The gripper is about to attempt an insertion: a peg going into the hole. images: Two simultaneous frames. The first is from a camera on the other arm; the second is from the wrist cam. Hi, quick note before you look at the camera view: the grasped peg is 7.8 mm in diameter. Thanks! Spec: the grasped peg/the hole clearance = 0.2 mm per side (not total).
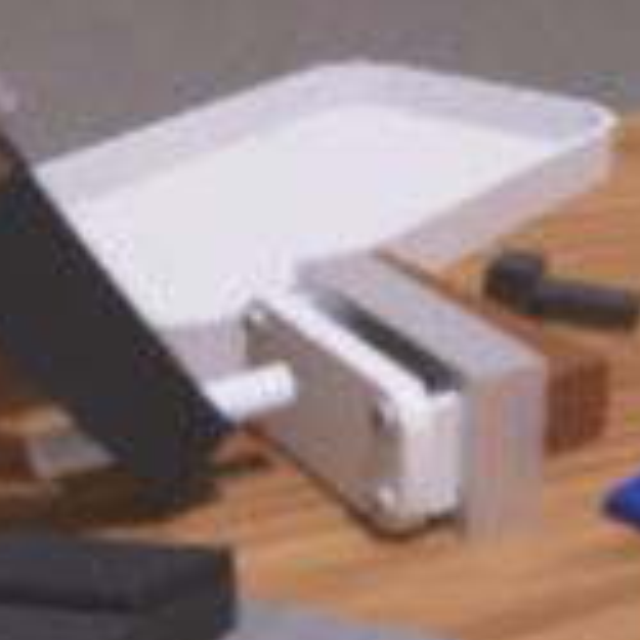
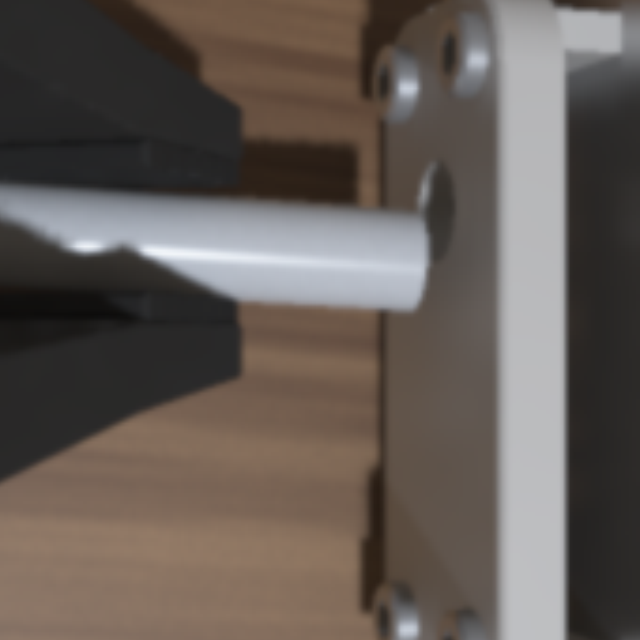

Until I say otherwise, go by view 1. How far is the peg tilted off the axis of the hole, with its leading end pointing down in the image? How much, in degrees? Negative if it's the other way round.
-3
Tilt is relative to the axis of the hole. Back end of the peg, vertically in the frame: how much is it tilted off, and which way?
3°, down
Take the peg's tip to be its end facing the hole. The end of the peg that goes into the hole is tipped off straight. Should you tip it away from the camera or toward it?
away
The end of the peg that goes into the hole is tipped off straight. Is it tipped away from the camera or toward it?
toward
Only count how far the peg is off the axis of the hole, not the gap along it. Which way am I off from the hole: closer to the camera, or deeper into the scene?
Closer to the camera.
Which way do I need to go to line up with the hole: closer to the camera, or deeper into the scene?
Deeper into the scene.
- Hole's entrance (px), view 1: (287,385)
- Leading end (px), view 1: (285,387)
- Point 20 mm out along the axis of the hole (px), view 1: (184,409)
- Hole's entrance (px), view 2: (436,211)
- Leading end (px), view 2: (413,260)
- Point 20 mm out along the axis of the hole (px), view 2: (187,204)
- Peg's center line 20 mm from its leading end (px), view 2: (155,243)
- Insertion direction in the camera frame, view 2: [0.94, 0.00, 0.35]
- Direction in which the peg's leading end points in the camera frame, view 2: [0.96, 0.05, 0.28]
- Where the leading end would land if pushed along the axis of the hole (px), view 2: (444,261)
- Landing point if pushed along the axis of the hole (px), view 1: (298,384)
